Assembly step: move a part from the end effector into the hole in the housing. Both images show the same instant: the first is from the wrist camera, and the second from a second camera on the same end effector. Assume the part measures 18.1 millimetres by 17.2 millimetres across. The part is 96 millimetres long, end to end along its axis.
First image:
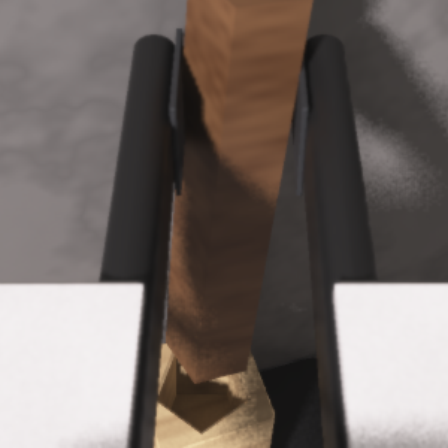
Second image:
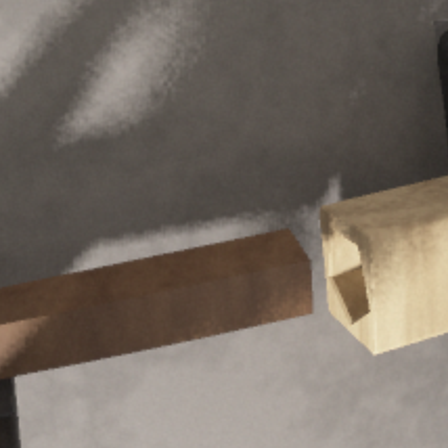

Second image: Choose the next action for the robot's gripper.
Roll the part 19° counterclockwise, as seen from its back end. Move the part 3.3 mm down in the image and 1.5 mm closer to the camera. Then guide it straight in.
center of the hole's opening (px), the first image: [202, 384]
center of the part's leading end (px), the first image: [210, 344]
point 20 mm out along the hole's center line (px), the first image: [204, 332]
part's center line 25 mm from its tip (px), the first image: [219, 274]
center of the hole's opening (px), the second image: [346, 277]
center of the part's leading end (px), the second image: [297, 274]
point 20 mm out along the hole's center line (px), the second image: [259, 300]
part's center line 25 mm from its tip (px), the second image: [183, 298]
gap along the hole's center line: 10.2 mm
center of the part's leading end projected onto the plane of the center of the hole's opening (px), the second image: [340, 263]
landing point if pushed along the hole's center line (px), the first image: [209, 369]
